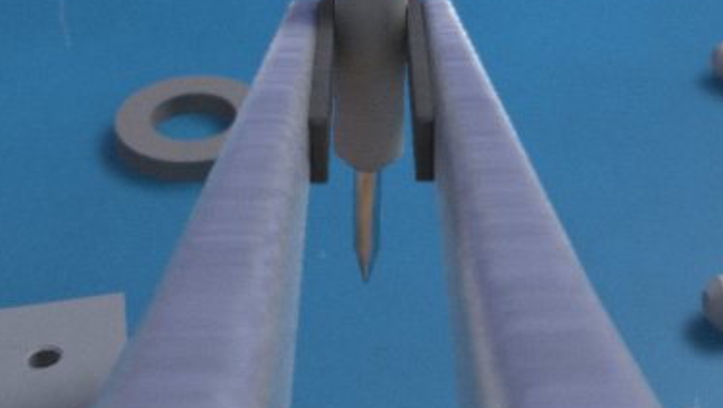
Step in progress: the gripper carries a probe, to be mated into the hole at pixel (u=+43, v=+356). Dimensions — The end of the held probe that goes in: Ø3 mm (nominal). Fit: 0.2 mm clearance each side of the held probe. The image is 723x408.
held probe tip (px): (365, 282)
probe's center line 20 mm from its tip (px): (369, 106)
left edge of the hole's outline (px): (27, 358)
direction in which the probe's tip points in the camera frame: [-0.02, 0.97, 0.23]
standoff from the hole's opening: 7.5 mm
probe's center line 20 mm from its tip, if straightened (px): (363, 109)
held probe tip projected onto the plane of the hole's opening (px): (366, 343)

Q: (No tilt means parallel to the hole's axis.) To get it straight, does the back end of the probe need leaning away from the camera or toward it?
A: Toward the camera
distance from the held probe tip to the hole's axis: 34.4 mm
